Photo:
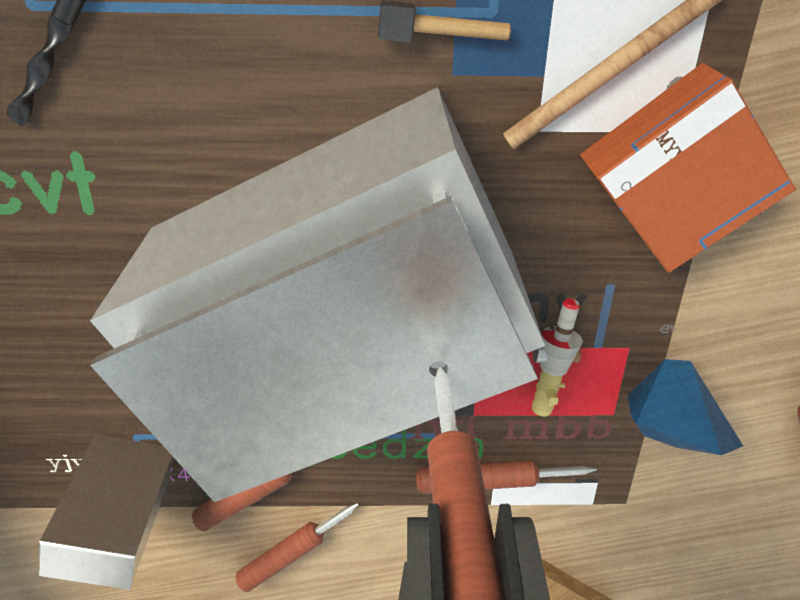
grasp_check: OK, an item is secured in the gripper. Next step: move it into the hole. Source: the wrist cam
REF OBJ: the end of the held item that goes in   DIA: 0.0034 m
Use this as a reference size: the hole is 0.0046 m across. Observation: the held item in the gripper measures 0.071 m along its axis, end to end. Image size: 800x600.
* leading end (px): [439, 366]
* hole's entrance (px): [438, 369]
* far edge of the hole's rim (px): [439, 376]
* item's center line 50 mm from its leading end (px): [468, 557]
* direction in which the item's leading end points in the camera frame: [-0.05, -0.59, 0.80]
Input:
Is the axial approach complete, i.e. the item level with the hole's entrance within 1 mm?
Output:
yes
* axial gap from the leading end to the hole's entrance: 0.5 mm
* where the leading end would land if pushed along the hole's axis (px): [439, 364]
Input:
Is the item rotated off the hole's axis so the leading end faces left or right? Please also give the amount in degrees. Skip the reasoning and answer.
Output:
left, 1.0 degrees
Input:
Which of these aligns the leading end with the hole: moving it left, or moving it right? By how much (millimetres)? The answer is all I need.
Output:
left, 0.3 mm
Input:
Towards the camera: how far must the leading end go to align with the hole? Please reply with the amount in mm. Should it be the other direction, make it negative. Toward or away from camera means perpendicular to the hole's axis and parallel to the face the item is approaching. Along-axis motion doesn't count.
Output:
-1.3
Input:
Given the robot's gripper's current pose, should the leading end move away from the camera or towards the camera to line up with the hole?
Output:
away
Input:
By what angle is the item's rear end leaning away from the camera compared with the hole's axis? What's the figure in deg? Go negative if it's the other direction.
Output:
5.1
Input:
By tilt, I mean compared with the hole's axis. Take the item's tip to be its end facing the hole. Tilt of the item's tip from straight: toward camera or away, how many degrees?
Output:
Toward, 5.1°
